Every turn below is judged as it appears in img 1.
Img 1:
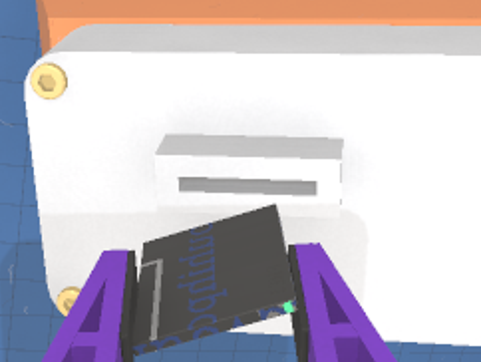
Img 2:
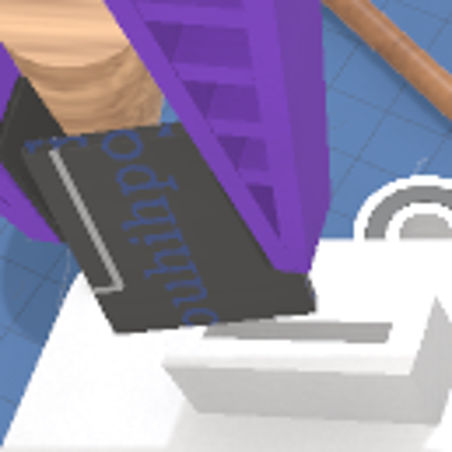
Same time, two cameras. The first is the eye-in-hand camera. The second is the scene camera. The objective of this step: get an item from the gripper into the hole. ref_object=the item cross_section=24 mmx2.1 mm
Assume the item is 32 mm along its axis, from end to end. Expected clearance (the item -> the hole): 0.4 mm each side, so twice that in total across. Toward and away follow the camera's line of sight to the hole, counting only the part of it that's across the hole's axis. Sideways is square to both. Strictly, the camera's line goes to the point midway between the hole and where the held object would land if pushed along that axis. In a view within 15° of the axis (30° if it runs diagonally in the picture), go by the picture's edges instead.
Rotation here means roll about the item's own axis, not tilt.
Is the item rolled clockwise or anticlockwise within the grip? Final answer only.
Anticlockwise
